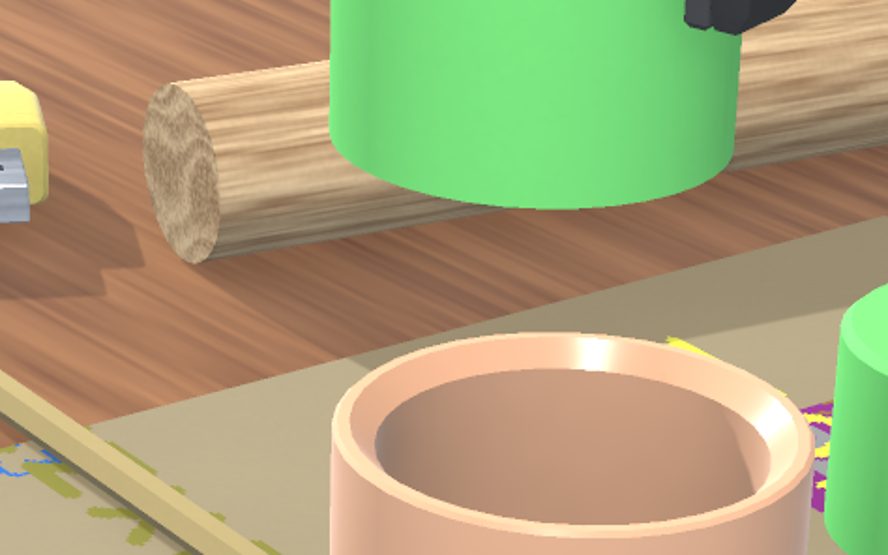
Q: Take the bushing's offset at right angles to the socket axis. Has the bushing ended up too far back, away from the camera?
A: Yes
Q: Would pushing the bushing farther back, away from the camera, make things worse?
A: Yes
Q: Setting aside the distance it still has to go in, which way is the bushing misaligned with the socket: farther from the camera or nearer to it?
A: Farther
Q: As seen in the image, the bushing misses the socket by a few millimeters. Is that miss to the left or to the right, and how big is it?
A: To the left, 4.4 mm
